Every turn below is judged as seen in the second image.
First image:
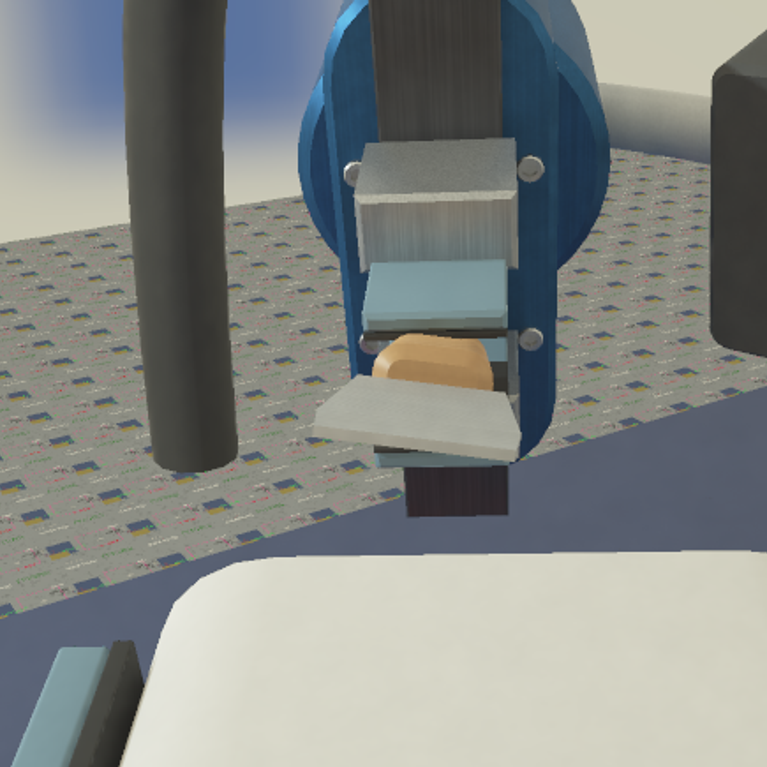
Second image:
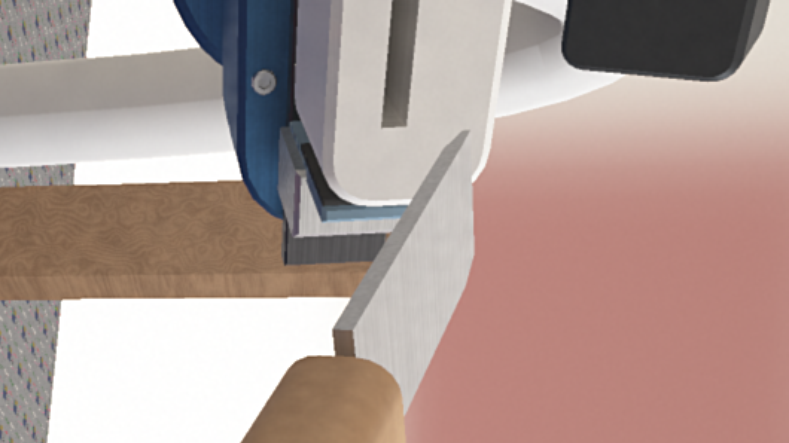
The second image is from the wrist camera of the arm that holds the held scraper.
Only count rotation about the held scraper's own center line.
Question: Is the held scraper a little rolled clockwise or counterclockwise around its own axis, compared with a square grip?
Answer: counterclockwise
